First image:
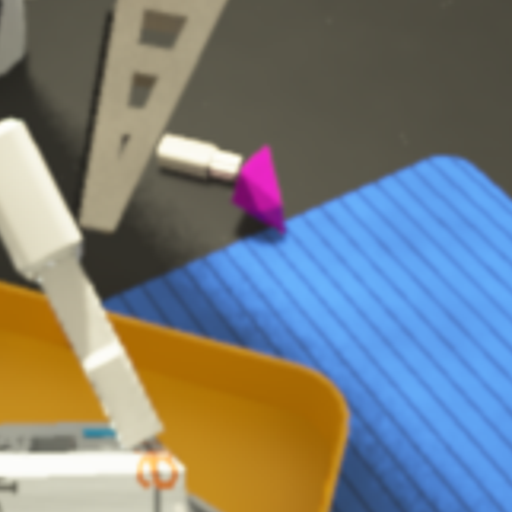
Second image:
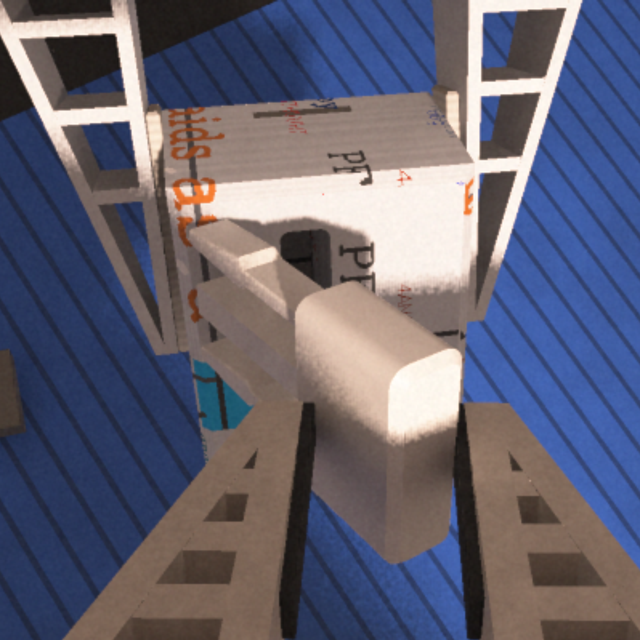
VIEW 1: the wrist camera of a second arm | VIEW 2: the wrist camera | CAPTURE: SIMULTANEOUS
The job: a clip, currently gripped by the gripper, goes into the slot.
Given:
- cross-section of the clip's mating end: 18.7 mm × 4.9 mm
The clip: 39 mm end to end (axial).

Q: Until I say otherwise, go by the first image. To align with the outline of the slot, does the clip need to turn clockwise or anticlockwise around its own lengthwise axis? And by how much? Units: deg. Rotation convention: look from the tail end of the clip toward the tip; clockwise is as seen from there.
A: 2° anticlockwise
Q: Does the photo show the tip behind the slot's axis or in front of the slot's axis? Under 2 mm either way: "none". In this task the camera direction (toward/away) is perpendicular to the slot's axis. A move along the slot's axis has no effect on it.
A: In front
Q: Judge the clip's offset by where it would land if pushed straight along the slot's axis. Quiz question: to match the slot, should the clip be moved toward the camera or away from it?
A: Away from it
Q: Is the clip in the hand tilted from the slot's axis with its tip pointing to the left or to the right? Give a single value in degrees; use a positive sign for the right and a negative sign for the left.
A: 26
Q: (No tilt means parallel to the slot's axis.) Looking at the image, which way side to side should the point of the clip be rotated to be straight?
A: Left
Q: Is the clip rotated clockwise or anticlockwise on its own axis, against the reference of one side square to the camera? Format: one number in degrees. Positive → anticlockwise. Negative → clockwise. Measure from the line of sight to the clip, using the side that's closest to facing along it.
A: 0
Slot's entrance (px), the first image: [53, 444]
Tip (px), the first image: [140, 431]
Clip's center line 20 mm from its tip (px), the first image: [66, 286]
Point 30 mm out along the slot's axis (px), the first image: [47, 206]
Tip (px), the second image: [215, 291]
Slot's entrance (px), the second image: [309, 304]
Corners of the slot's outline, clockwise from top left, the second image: [279, 232], [329, 228], [335, 368], [289, 373]
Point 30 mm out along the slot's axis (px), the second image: [349, 463]
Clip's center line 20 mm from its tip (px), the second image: [312, 371]
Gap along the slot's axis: 2 mm
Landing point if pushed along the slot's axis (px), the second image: [214, 283]
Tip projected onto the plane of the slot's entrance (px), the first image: [140, 445]
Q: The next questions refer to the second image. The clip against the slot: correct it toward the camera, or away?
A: away
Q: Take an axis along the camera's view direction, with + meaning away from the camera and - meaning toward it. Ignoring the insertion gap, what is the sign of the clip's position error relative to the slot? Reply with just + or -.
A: -
